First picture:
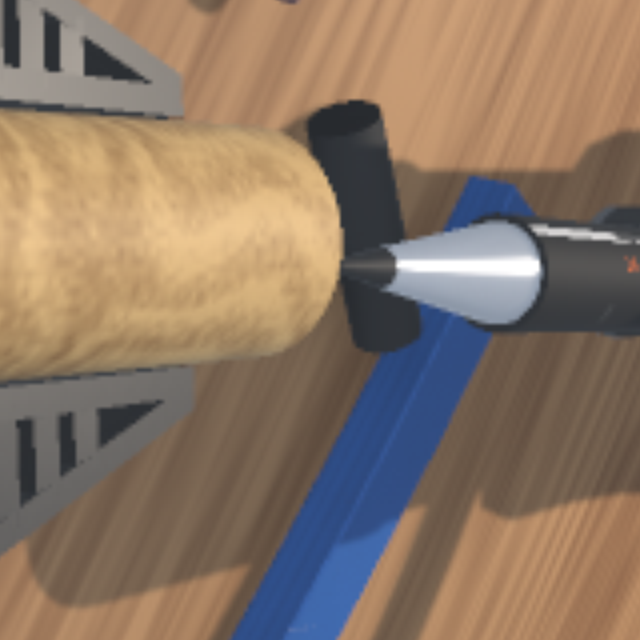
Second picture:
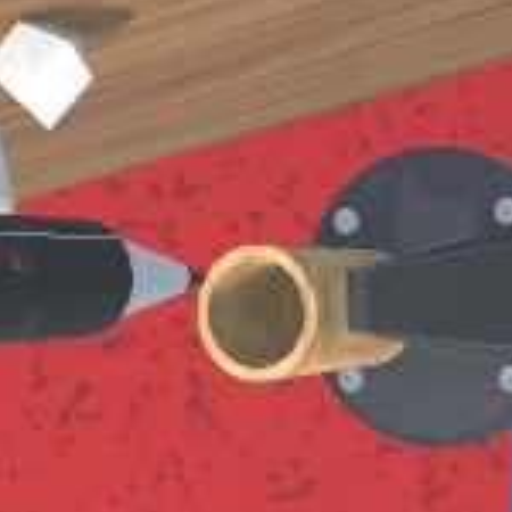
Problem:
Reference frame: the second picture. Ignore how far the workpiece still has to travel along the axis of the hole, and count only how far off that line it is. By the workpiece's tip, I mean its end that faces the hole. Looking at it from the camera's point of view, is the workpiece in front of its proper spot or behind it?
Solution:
front

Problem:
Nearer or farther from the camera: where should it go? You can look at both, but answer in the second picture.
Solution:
farther

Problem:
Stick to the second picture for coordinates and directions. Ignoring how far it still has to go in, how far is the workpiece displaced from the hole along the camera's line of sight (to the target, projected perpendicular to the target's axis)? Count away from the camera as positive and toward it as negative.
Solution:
-2 mm

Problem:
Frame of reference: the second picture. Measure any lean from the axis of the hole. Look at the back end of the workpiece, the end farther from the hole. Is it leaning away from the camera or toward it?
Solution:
Toward it

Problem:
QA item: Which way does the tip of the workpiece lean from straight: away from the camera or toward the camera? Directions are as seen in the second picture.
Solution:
The tip leans 3° away from the camera.

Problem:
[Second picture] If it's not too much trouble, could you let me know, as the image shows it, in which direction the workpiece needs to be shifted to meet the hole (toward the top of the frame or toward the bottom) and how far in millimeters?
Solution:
Toward the bottom of the frame, 5 mm
